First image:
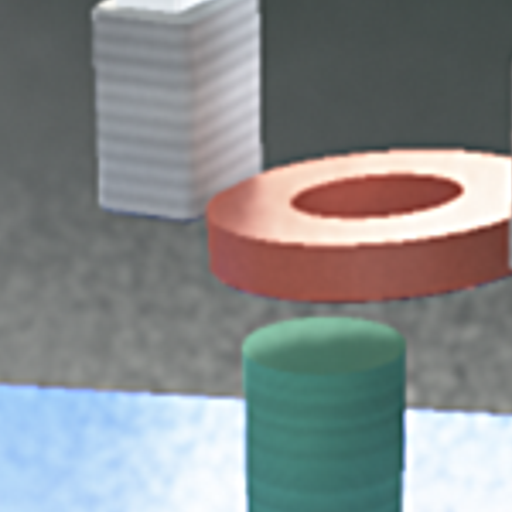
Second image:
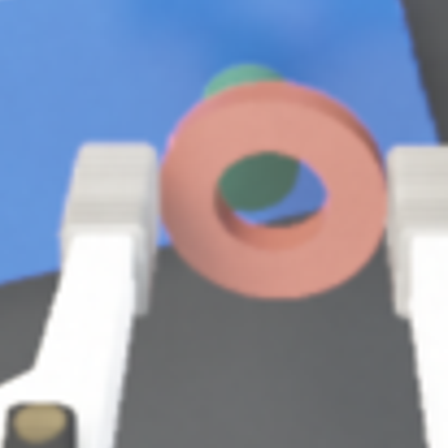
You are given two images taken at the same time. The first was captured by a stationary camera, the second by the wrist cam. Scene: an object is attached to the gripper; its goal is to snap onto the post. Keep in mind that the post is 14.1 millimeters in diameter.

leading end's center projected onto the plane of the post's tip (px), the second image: (274,148)
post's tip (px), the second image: (247,169)
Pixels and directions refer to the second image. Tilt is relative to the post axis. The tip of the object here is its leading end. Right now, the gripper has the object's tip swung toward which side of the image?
Right
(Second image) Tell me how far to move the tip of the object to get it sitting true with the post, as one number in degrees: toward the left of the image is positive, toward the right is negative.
5°
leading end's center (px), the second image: (274,180)
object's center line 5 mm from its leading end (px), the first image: (377,196)
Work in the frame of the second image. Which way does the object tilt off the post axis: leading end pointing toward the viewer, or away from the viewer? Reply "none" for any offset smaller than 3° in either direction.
none
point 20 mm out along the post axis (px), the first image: (323,117)
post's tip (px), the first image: (324,345)
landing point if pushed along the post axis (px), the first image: (379,339)
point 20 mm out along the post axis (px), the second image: (244,260)
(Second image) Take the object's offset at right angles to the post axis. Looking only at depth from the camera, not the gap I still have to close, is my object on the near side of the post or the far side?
It's on the near side.
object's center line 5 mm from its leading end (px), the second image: (271,201)
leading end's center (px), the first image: (380,254)
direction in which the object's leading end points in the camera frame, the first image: [0.10, 0.89, 0.44]
